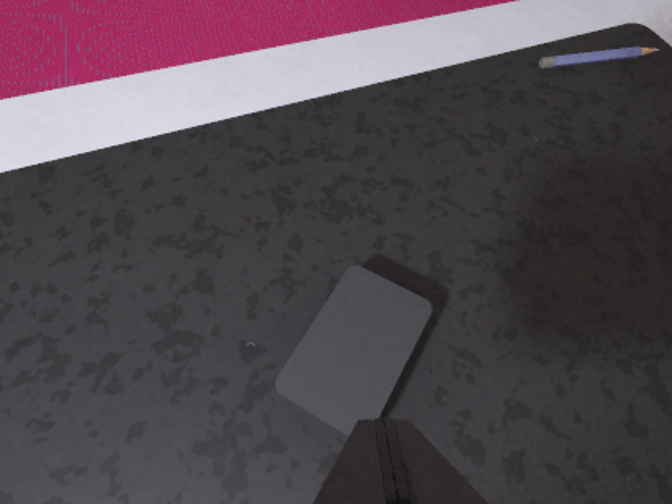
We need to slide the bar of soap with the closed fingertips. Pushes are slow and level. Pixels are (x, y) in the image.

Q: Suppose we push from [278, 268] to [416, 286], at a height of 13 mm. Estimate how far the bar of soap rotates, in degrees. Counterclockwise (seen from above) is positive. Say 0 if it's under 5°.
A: -42

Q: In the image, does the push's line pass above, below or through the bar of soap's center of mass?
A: Above it

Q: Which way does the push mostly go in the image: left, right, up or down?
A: right
